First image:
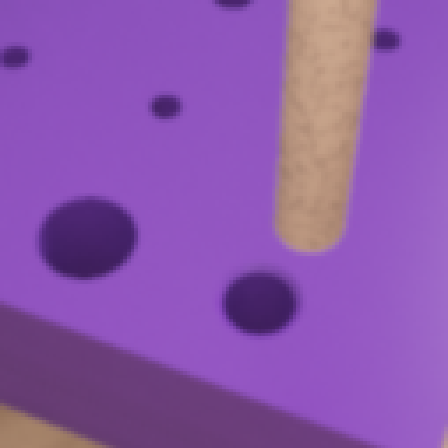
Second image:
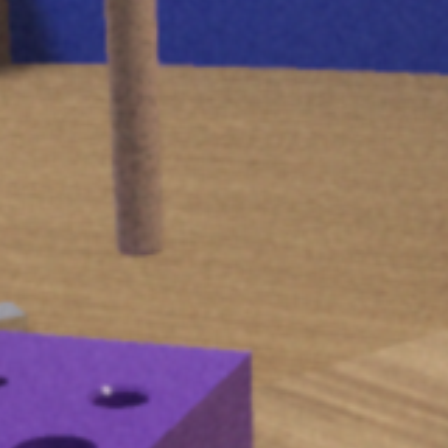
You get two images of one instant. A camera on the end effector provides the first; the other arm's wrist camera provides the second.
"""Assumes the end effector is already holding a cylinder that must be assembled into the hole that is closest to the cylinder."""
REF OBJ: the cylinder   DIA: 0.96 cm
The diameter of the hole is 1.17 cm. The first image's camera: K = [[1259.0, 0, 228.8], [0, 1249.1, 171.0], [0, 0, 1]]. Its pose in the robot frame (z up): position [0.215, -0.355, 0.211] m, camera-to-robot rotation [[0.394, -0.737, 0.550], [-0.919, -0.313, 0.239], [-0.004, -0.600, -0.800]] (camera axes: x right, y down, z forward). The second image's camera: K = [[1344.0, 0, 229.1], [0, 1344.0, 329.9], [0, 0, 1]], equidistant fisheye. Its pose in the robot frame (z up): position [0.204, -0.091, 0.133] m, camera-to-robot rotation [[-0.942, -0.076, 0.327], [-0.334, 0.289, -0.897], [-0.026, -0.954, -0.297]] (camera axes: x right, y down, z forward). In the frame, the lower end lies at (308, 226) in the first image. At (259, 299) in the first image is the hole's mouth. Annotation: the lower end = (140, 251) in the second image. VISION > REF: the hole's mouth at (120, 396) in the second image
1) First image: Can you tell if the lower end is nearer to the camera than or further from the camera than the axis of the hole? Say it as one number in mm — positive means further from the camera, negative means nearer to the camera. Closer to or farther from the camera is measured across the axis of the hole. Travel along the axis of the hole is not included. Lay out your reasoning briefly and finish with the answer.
The first image: lower end at (308, 226), hole at (259, 299)
The second image: lower end at (140, 251), hole at (120, 396)
Let g be the gap along the axis, d the offset away from the first image's camera, and s the offset to the right in the first image
s ≈ 6.6 mm
In the first image it looks 10.1 mm out along the axis: 0.52 g + 0.86 d - 0.03 s = 10.1
In the second image it looks 28.3 mm out along the axis: 0.94 g + 0.04 d + 0.34 s = 28.3
Solving: g = 27.9 mm, d = -4.9 mm
So: -4.9

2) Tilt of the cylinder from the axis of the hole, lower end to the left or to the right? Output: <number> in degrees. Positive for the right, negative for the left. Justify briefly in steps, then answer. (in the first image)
Lower end at (308, 226)
30 mm back along its center line: (324, 82)
If it were straight, that would be at (320, 82)
The difference has a component of 3.2 px to the right
At about 8.58 px/mm, that's 3.2 / 8.58 = 0.4 mm
Its tail end leans asin(0.4 / 30) = 1° that way, so its lower end points to the left
So: -1
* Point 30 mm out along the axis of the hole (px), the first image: (262, 187)
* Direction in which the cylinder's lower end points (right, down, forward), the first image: [-0.01, 0.60, 0.80]
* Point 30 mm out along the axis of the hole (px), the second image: (113, 249)
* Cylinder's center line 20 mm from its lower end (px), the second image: (136, 151)
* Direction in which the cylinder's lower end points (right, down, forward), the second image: [0.03, 0.96, 0.29]
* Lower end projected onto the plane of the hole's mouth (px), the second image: (146, 384)
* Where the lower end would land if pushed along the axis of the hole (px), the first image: (300, 328)

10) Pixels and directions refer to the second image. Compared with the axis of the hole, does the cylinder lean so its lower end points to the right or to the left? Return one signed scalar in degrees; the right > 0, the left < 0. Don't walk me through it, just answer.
0

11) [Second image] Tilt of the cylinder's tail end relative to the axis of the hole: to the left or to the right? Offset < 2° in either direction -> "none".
none
